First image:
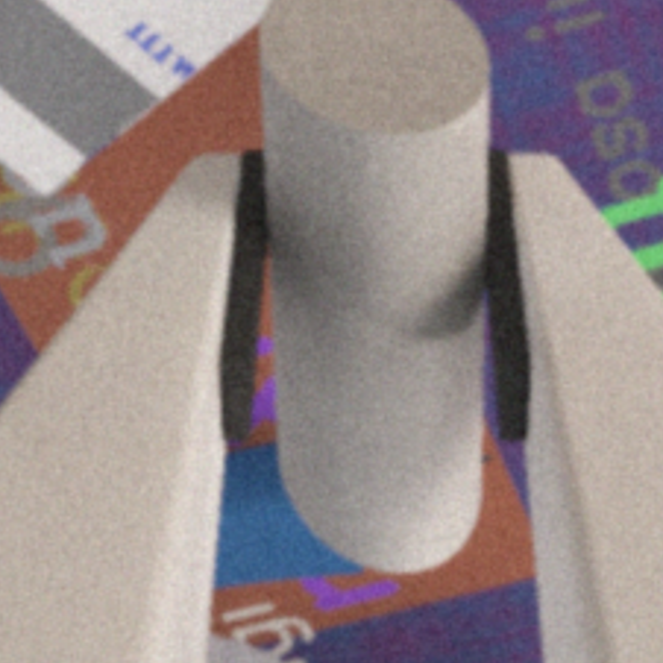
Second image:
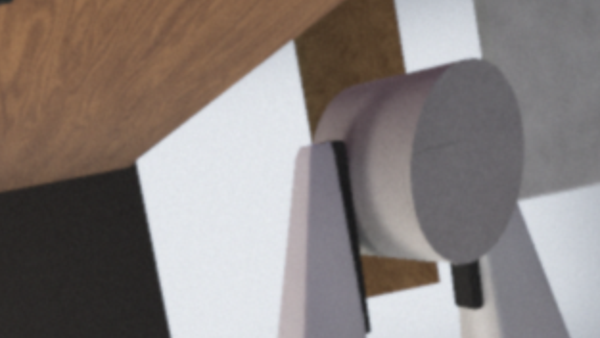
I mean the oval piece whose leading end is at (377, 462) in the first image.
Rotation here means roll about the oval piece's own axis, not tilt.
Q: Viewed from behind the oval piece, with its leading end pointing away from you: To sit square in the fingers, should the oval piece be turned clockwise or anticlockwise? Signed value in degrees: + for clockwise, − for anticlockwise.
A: +13
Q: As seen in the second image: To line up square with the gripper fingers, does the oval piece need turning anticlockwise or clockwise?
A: anticlockwise
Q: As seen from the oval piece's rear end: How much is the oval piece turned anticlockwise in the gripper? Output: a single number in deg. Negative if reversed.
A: +13
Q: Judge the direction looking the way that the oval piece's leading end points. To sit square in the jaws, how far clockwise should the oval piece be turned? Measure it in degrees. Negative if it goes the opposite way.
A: +13
